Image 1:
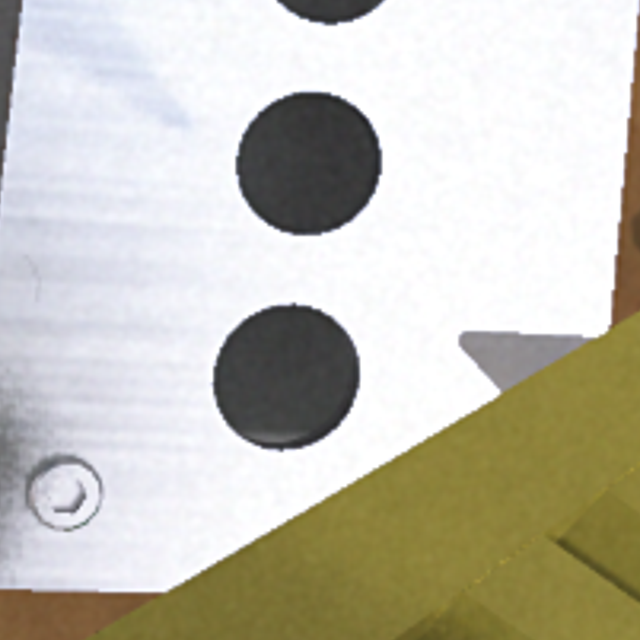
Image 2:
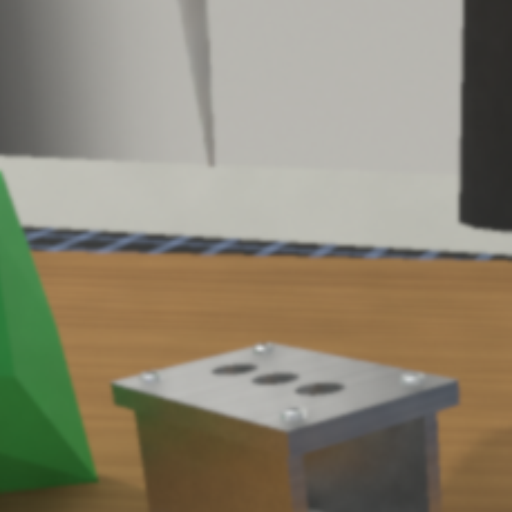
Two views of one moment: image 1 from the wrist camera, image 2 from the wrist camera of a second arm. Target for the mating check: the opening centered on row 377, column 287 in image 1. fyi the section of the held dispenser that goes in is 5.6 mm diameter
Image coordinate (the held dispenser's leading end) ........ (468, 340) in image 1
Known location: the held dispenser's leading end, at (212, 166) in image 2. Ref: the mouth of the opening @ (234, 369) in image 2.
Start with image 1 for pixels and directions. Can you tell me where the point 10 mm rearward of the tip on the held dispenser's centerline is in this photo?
(509, 360)
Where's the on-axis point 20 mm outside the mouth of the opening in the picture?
(336, 415)
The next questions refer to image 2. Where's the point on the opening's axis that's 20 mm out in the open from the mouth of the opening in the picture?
(222, 258)
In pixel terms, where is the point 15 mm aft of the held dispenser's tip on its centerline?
(200, 69)
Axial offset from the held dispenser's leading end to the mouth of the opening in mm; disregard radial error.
36.0 mm
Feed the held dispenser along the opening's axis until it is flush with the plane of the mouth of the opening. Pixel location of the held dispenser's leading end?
(236, 377)
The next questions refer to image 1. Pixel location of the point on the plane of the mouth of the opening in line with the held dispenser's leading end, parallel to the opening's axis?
(356, 286)
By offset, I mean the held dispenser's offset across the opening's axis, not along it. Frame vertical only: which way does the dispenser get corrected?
Toward the bottom
